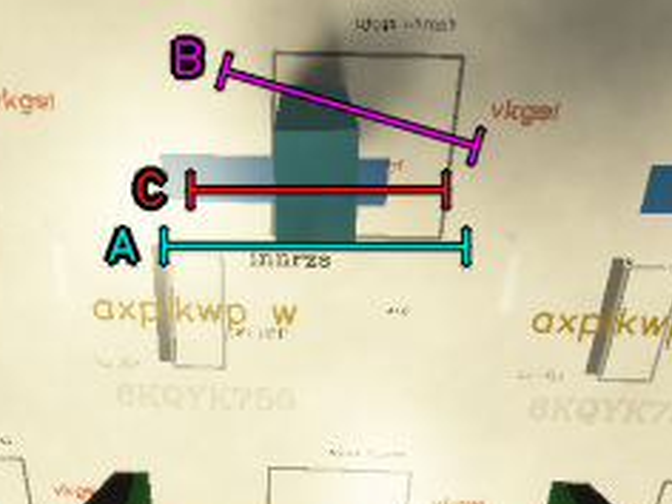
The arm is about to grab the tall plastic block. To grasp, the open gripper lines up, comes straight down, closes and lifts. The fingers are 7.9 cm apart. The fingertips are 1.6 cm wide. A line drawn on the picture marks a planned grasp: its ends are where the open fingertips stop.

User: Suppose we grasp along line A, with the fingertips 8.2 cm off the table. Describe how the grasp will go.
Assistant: The fingers miss it, and close on air.
